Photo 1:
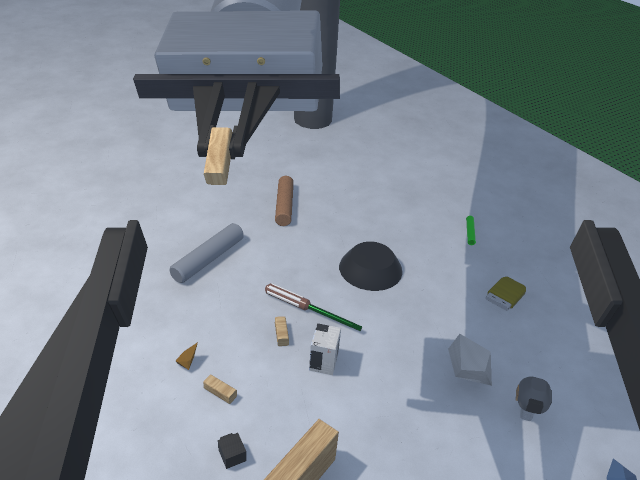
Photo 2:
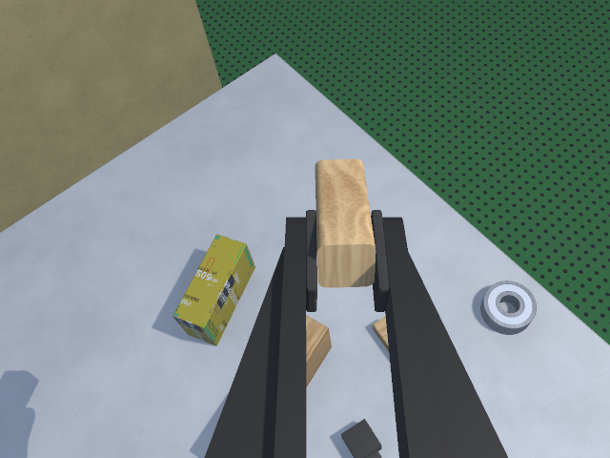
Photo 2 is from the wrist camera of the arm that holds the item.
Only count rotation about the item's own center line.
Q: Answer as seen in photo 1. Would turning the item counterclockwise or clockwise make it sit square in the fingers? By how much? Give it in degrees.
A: 2° counterclockwise
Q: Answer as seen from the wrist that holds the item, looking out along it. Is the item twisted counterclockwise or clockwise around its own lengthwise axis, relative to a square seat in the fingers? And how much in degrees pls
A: 2° counterclockwise
